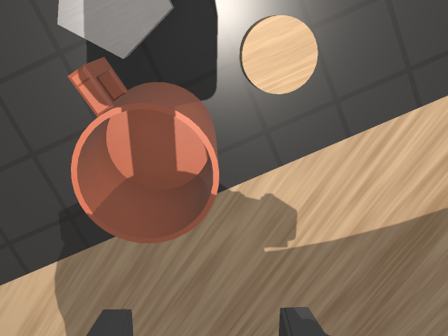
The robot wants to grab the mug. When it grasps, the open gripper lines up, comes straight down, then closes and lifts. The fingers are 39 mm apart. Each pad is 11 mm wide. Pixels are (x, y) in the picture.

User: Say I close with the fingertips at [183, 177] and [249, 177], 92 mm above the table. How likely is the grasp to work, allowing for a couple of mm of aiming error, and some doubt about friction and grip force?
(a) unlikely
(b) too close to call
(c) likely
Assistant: b
